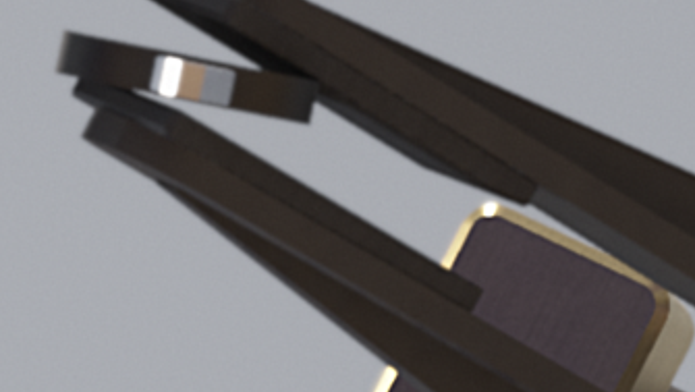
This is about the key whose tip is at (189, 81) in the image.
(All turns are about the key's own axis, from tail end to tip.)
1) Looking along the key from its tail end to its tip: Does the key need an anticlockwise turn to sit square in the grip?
yes
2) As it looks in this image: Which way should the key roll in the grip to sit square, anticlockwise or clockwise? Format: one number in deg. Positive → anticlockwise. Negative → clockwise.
-15.8
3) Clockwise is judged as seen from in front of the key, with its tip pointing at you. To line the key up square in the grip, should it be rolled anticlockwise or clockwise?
clockwise
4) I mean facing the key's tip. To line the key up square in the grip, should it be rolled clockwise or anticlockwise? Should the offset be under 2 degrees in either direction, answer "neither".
clockwise
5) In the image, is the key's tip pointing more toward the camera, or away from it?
toward
